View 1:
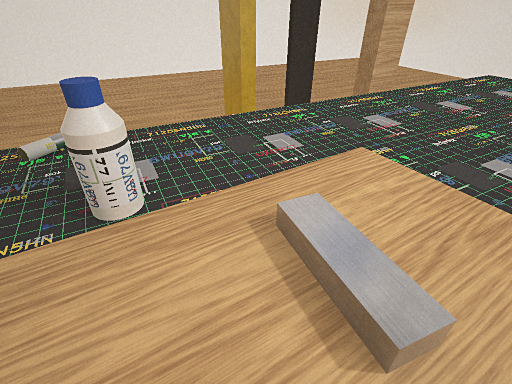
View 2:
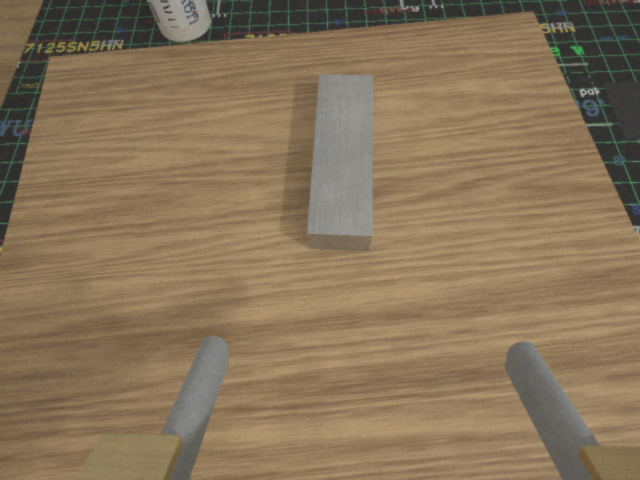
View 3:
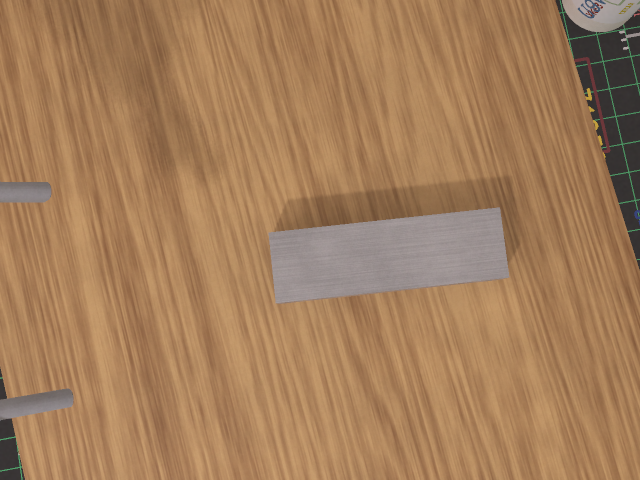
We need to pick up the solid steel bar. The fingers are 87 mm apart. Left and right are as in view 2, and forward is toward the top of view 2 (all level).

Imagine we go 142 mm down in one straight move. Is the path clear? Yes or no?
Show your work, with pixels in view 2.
Path of the gripper's tip: [365, 354] to [349, 387]
Height above the table: 139 mm to -3 mm
After 134 mm, a finger hits the table at [273, 392].
Answer: No
